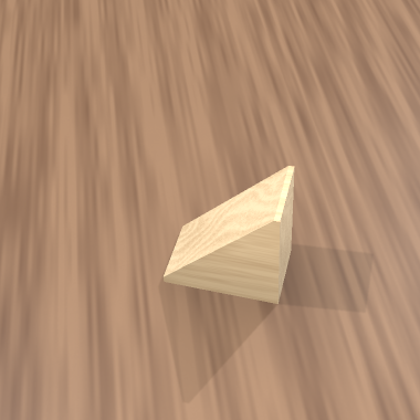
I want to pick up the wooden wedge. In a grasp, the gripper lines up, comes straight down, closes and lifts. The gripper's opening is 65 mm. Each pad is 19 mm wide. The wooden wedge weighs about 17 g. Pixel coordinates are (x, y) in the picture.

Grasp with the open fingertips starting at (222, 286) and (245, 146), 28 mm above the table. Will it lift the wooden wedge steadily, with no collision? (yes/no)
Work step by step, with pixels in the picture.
Way in: clear.
The fingers overlap it by 11 mm from their tips.
Width at the pads: 25 mm
Once gripped, the pads press on it head-on.
Weight: about 17 g
Center of mass: (243, 242), 2 mm horizontally from the middle of where it's gripped
The pads can hold that.
Answer: yes
